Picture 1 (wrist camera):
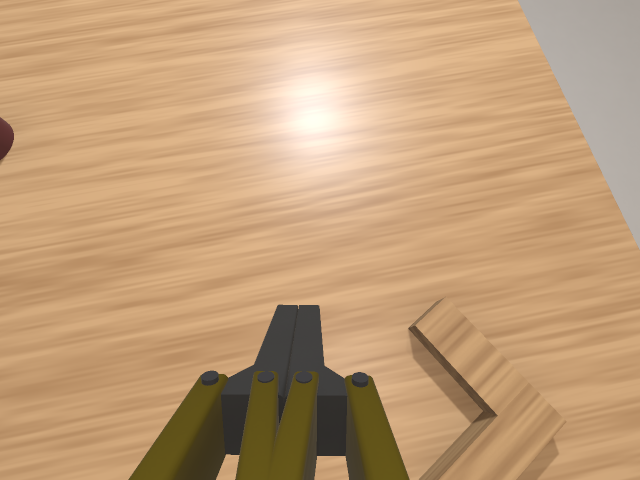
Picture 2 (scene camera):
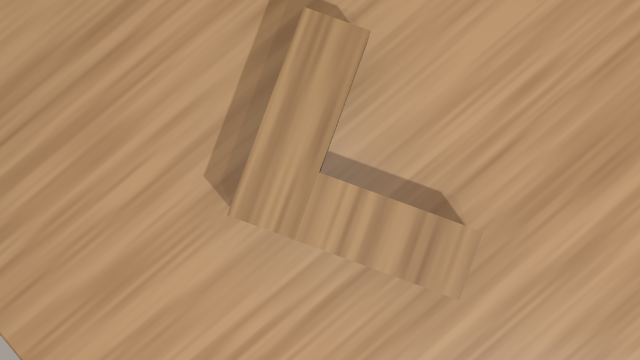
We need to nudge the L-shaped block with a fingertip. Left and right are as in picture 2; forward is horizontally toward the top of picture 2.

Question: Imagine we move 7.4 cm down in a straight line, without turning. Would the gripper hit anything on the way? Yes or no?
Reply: No
